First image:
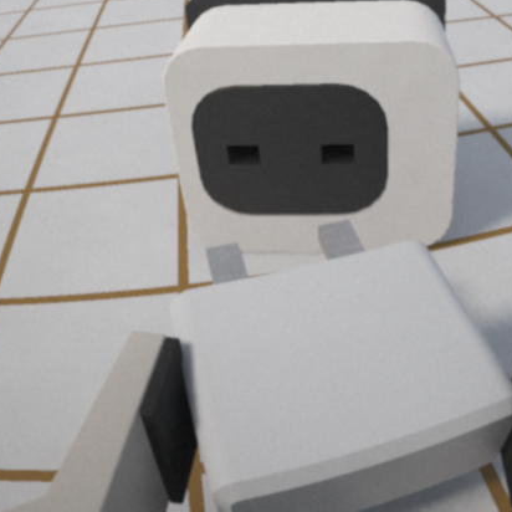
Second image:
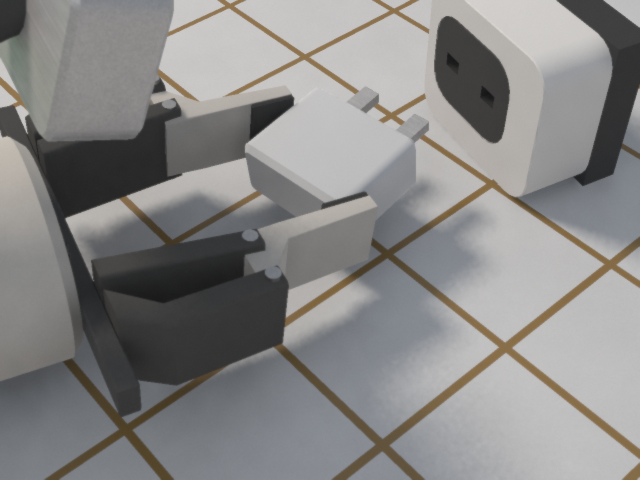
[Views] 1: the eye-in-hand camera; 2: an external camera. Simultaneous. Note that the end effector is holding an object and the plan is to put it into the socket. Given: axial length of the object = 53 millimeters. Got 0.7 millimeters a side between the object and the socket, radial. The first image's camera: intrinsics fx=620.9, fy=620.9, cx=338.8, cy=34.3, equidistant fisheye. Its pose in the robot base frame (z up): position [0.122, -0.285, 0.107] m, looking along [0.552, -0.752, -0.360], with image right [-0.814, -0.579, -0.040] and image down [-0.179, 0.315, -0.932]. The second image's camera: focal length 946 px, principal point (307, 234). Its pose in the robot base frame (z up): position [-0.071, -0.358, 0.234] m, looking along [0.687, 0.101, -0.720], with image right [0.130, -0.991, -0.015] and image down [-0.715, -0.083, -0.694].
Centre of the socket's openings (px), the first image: (290, 154)
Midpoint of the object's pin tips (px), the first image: (278, 239)
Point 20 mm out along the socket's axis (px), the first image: (281, 206)
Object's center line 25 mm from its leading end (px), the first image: (317, 340)
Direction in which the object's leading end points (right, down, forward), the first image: [-0.33, -0.44, 0.84]
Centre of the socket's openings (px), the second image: (469, 80)
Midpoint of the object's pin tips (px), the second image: (397, 107)
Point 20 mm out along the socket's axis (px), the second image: (420, 96)
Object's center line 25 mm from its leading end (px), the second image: (349, 148)
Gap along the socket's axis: 3.0 cm
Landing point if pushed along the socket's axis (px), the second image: (469, 82)
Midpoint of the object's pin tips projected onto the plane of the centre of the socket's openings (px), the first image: (291, 158)

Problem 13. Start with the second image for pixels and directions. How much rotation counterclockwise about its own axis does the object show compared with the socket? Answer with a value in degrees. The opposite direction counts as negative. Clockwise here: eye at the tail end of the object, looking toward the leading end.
-2

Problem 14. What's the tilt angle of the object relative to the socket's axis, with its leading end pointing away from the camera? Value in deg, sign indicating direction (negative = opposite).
10

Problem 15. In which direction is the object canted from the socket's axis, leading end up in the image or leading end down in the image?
Up

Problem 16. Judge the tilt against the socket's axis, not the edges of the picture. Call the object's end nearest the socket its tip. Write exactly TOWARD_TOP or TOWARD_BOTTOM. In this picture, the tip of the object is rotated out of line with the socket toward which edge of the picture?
TOWARD_TOP

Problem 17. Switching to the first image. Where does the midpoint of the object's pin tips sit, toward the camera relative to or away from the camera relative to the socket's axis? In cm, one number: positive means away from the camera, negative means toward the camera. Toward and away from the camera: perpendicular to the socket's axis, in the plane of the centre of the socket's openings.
0.1
